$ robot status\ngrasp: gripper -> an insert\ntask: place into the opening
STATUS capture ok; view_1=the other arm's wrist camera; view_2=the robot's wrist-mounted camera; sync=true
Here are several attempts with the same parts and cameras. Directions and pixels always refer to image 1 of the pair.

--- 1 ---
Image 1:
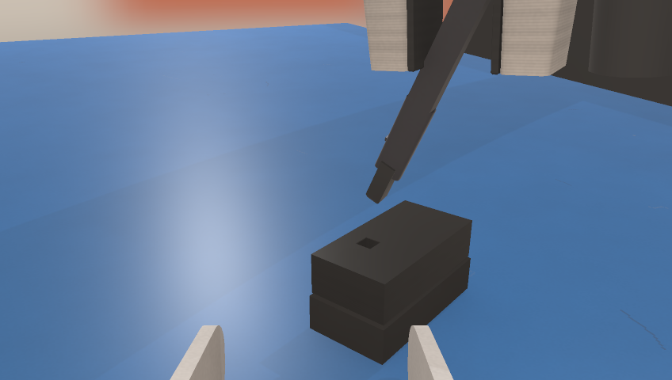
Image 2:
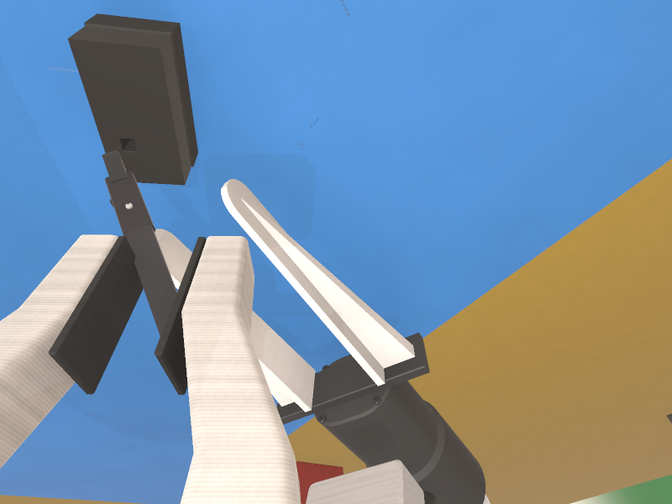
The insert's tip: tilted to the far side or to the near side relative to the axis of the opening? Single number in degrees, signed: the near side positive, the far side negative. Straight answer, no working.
-21.8

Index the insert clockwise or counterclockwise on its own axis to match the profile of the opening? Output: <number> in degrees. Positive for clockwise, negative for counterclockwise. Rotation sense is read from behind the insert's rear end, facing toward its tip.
6.1

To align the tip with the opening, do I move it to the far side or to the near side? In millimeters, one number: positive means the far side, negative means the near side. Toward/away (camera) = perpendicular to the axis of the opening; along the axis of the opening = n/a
-2.7
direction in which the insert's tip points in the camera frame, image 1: [-0.27, 0.67, 0.69]

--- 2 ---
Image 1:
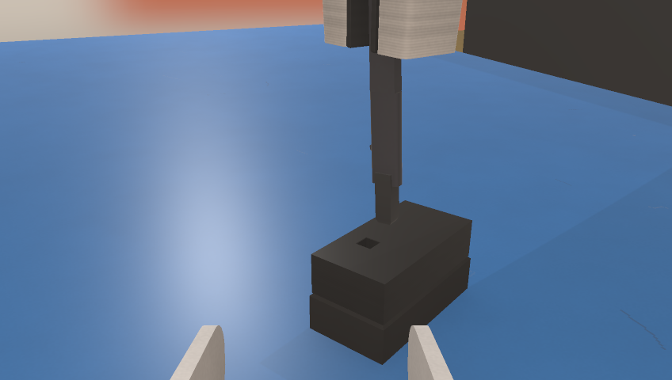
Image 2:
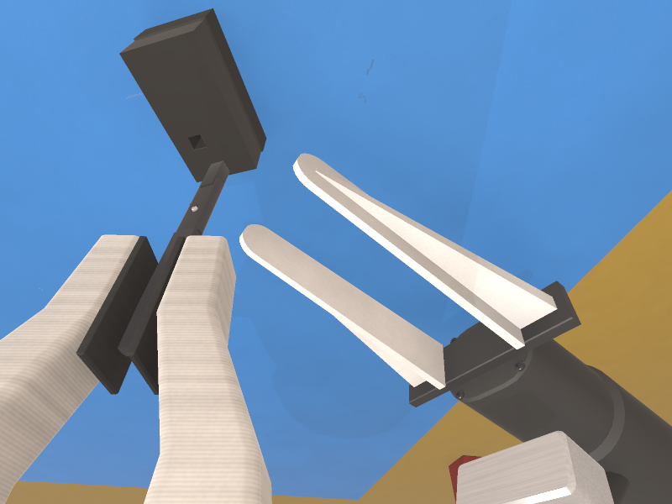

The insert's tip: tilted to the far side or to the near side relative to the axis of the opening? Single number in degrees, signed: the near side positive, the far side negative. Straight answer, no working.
1.8

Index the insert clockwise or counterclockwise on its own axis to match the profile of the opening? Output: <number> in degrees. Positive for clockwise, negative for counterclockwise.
5.1

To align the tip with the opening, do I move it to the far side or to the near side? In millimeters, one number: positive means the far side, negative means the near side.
9.2
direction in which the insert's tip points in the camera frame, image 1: [0.05, 0.93, 0.36]

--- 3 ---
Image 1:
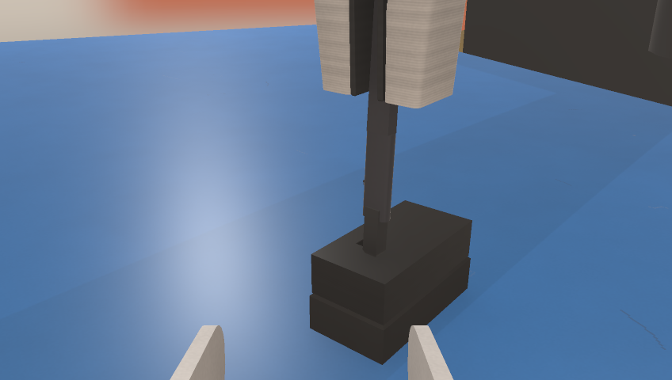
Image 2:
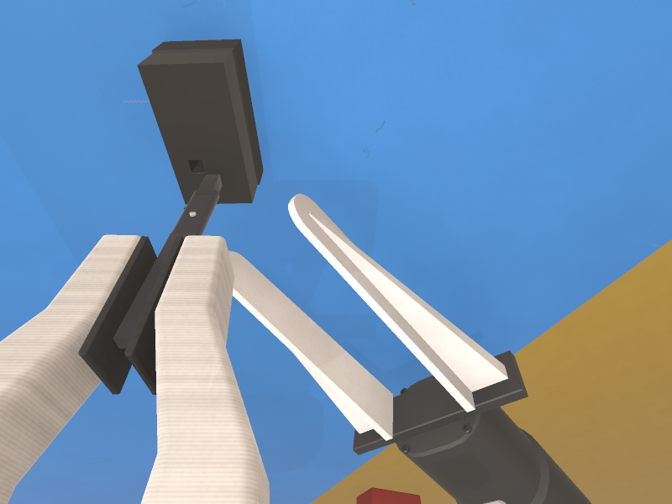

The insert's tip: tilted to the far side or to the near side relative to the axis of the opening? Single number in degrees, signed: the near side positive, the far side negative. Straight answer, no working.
2.1

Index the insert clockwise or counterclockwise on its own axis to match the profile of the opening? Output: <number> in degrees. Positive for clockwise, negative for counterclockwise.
-1.7

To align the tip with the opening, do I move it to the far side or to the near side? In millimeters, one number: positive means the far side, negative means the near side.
6.4
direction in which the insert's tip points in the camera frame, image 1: [-0.03, 0.93, 0.36]

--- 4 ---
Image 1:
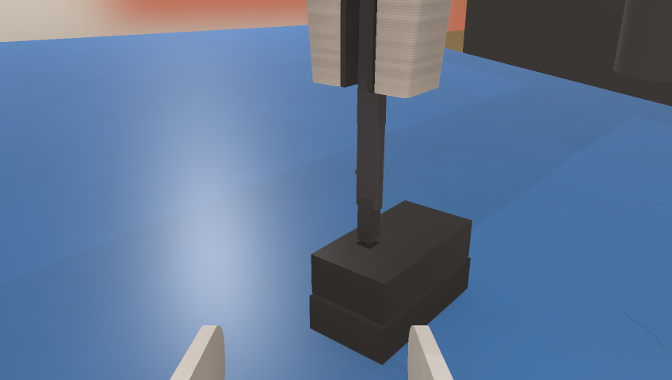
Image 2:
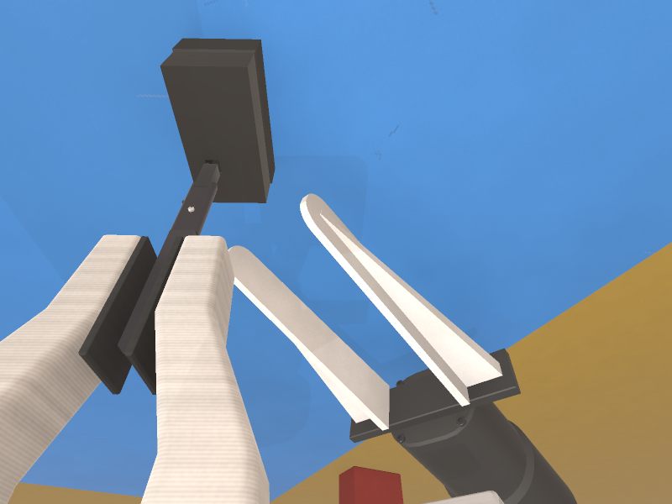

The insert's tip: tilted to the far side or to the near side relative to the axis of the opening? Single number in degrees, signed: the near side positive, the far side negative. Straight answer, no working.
0.0

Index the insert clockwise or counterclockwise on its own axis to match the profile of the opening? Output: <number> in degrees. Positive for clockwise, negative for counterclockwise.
0.0

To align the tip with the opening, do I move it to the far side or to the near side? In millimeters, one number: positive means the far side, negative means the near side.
0.0
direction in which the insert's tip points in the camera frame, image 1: [0.00, 0.92, 0.39]
